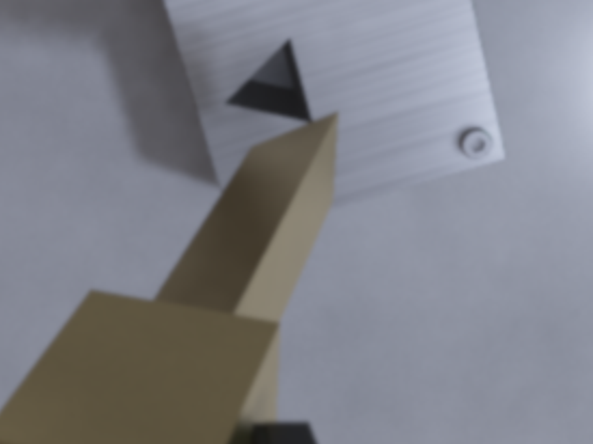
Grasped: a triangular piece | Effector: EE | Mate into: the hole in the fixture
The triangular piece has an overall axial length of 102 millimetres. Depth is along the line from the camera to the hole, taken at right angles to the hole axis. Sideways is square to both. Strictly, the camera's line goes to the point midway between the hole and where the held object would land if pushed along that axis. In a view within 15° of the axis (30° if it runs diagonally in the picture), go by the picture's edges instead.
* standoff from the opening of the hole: 27.5 mm
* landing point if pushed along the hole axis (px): [285, 110]
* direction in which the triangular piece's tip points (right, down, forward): [0.35, -0.40, 0.85]
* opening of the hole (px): [275, 88]
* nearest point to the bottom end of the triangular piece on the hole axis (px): [296, 128]

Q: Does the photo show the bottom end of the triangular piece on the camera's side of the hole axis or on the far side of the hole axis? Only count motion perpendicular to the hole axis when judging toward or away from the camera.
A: far side

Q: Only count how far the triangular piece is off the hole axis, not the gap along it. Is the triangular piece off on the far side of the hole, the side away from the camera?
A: Yes
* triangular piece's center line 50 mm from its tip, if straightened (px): [365, 268]

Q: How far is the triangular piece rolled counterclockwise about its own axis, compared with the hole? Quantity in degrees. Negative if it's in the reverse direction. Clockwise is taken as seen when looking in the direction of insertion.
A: -17

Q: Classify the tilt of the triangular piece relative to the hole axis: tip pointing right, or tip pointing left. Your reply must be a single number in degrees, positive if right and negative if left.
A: +21

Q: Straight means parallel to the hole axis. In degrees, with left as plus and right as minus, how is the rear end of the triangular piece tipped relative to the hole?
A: +21°
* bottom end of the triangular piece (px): [307, 153]
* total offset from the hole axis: 5.0 mm
